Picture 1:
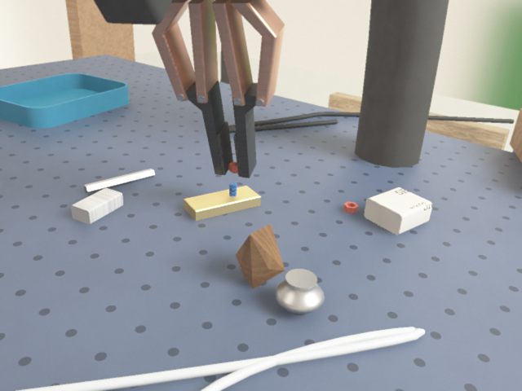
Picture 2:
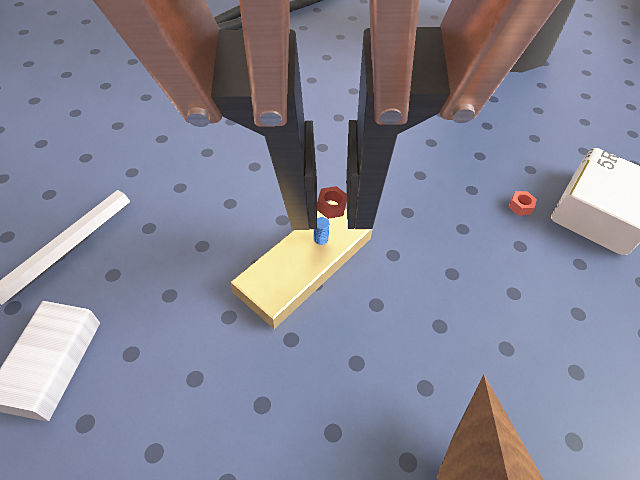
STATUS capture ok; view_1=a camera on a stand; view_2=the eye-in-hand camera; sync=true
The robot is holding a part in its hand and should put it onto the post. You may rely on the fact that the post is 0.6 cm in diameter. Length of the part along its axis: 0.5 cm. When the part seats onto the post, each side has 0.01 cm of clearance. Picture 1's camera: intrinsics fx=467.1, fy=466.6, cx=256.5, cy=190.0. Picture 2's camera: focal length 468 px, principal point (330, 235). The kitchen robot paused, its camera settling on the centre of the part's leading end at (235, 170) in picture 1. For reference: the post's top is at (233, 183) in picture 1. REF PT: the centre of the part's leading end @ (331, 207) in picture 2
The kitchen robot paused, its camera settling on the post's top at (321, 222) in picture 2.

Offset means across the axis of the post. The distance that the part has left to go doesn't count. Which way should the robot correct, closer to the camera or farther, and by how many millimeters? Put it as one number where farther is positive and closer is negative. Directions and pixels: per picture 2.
+2.9 mm
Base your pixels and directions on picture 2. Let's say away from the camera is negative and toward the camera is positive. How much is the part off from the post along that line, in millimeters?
+2.9 mm
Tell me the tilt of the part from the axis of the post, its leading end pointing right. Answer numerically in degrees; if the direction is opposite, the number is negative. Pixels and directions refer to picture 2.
-5
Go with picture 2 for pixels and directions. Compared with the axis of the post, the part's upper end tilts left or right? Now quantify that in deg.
5° right
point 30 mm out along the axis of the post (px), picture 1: (234, 146)
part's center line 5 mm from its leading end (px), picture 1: (236, 164)
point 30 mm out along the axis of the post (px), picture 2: (325, 163)
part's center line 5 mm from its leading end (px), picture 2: (333, 197)
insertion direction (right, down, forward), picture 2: [-0.05, 0.60, 0.80]
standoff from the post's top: 12.3 mm
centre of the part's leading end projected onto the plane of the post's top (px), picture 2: (329, 229)
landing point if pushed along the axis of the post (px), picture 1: (235, 185)
